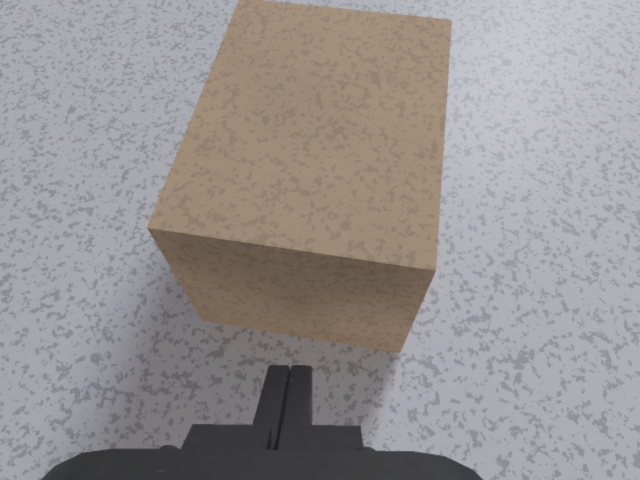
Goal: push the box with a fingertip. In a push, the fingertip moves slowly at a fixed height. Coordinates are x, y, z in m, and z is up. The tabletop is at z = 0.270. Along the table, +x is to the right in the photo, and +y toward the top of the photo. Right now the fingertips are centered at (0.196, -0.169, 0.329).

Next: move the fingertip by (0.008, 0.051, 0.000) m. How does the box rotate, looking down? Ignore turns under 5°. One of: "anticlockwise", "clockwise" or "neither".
neither

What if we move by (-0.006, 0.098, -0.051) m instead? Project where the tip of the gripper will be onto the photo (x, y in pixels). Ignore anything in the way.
(290, 207)

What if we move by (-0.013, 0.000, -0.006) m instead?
(247, 397)

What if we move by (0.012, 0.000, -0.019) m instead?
(330, 407)

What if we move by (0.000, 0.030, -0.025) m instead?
(297, 323)

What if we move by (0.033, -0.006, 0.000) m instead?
(408, 413)

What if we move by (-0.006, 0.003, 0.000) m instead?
(270, 384)

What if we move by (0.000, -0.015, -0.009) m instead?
(290, 453)
